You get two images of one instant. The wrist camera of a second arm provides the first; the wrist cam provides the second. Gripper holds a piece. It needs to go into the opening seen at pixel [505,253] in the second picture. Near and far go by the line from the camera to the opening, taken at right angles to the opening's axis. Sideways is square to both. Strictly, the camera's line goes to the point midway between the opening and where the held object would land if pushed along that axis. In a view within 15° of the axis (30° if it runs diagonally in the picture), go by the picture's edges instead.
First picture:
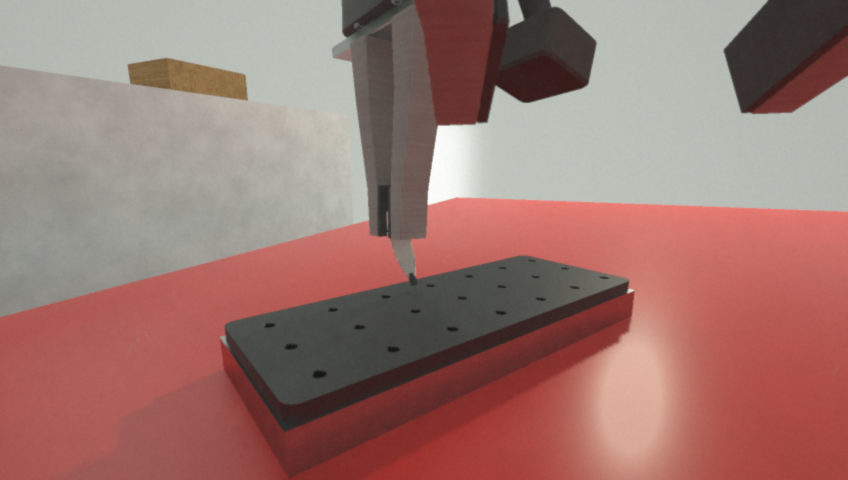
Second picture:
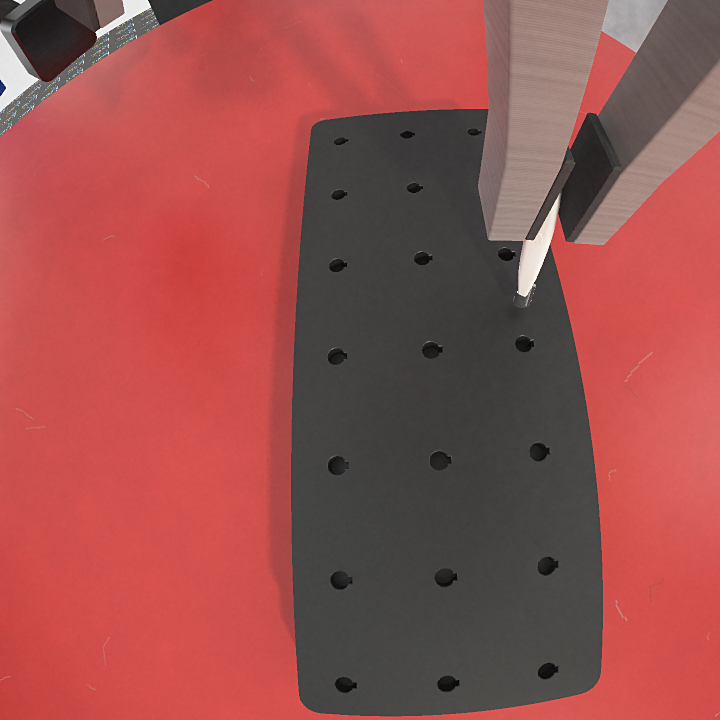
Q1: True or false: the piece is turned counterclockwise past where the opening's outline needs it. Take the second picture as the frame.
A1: False
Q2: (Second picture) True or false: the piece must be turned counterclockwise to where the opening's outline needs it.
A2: True
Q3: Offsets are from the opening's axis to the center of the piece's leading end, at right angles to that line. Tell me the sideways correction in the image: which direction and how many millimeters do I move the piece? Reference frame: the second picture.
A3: Left, 8.6 mm
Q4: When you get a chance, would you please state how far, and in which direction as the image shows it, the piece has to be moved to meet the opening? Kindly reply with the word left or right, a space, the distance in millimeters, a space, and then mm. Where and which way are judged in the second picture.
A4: left 8.6 mm
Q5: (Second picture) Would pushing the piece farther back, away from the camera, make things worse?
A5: No
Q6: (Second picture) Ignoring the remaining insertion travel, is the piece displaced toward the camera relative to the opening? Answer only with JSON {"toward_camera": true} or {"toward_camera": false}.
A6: {"toward_camera": true}
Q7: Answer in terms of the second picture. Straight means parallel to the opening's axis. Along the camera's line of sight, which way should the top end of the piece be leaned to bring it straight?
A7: Toward the camera
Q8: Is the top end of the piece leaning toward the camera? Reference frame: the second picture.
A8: No
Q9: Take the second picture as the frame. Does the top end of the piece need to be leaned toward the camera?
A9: Yes
